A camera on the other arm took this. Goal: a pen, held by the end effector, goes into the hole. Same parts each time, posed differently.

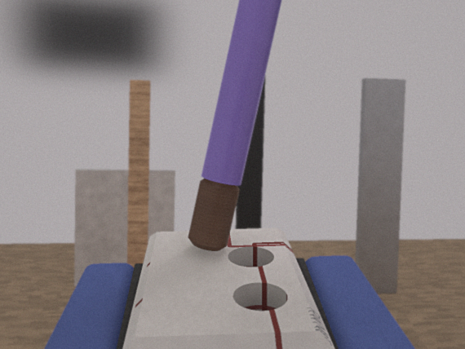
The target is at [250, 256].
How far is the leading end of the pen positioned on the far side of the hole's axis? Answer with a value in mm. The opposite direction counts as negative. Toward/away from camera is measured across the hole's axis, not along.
2.7
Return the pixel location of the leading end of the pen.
[206, 245]
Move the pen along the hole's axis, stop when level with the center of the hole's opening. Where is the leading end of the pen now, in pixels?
[206, 250]
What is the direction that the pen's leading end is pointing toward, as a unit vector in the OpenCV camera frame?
[-0.21, 0.97, 0.09]

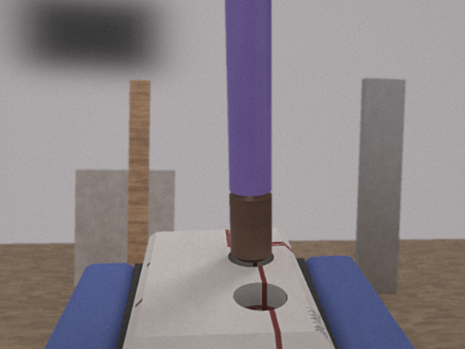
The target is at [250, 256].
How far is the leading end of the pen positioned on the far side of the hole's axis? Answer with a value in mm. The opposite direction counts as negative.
-0.2
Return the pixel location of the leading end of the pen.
[251, 256]
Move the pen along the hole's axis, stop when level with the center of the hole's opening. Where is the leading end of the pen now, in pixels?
[251, 256]
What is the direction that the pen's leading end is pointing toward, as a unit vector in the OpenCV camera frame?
[0.03, 0.97, 0.23]

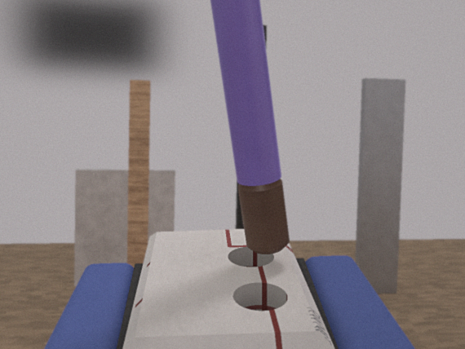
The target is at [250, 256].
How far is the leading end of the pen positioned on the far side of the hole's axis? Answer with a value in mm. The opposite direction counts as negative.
-2.7
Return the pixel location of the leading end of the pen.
[268, 247]
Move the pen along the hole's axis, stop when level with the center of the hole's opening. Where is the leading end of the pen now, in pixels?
[268, 263]
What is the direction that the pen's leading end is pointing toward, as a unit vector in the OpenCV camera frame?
[0.16, 0.96, 0.25]

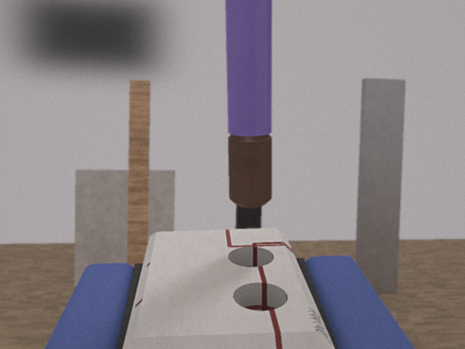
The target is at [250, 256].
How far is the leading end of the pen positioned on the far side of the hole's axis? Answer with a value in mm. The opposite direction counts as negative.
0.0
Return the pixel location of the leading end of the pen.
[250, 202]
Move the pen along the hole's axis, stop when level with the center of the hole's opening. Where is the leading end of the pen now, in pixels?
[250, 256]
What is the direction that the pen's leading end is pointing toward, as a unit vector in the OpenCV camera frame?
[0.03, 0.97, 0.24]

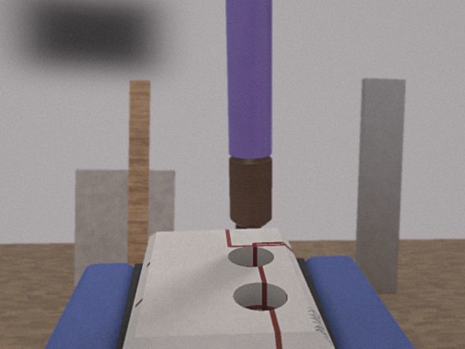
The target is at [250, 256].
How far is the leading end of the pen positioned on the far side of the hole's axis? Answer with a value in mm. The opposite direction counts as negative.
0.1
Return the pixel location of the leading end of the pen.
[250, 222]
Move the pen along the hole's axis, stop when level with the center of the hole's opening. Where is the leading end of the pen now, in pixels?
[251, 256]
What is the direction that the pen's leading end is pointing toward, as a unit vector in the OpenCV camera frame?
[0.03, 0.97, 0.24]

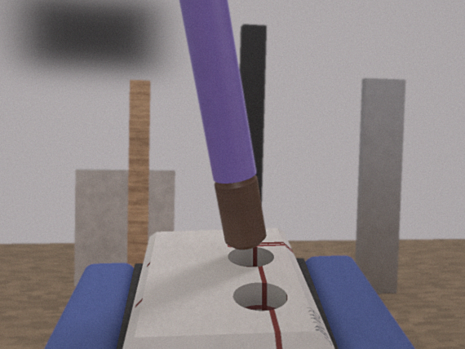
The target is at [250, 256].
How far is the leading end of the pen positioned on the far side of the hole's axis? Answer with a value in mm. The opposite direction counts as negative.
-1.1
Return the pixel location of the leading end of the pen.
[246, 242]
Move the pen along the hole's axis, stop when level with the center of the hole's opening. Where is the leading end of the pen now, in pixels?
[246, 259]
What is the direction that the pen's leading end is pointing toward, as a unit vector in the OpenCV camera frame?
[0.18, 0.95, 0.26]

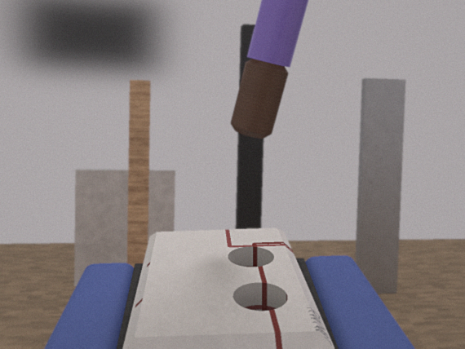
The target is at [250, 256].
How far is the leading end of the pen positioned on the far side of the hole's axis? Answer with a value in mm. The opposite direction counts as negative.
2.4
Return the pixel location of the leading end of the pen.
[249, 133]
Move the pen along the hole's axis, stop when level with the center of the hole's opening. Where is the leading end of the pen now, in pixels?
[250, 250]
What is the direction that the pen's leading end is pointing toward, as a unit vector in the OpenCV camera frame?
[-0.23, 0.95, 0.23]
